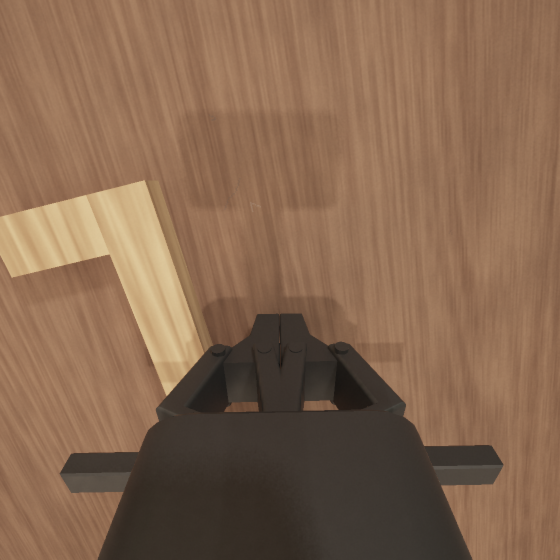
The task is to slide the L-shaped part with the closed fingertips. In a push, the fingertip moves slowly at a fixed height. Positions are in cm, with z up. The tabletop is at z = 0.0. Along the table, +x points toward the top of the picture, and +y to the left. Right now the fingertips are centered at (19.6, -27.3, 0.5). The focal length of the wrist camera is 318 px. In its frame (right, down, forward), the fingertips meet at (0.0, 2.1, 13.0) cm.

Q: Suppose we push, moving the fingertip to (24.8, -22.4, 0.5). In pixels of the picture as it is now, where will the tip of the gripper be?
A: (144, 202)

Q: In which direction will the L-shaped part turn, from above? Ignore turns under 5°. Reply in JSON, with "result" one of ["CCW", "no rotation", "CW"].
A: {"result": "CCW"}
